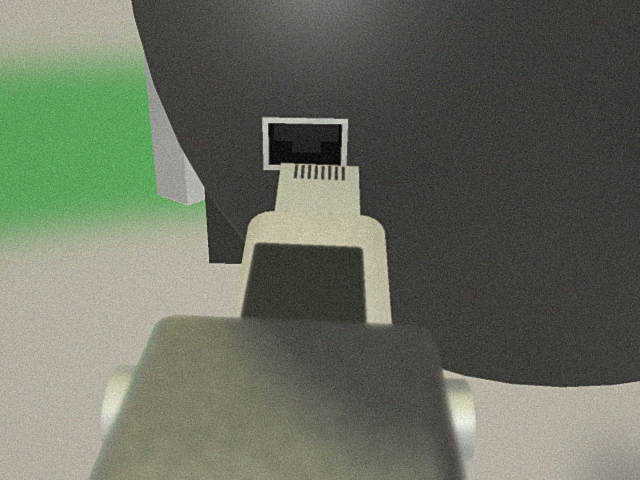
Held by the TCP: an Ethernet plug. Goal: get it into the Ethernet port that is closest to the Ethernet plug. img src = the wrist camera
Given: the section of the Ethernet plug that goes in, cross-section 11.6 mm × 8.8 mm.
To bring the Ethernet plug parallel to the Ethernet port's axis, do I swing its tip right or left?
left

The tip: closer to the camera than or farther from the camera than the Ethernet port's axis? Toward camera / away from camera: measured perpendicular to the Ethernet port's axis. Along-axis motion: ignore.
farther

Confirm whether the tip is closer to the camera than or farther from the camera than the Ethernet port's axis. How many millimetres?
3.3 mm farther

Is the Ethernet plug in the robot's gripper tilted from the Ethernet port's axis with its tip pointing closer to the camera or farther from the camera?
closer

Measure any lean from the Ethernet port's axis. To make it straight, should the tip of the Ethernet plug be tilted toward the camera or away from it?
The tip should be tilted 17° away from the camera.
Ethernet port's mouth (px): (305, 144)
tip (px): (319, 181)
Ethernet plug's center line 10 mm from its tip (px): (317, 223)
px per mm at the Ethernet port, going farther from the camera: 5.9
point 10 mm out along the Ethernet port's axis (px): (304, 163)
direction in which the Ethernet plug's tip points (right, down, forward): [0.02, -0.67, 0.74]
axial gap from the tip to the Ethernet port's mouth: 8.7 mm
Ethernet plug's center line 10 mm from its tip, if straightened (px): (319, 205)
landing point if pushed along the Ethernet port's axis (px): (319, 164)
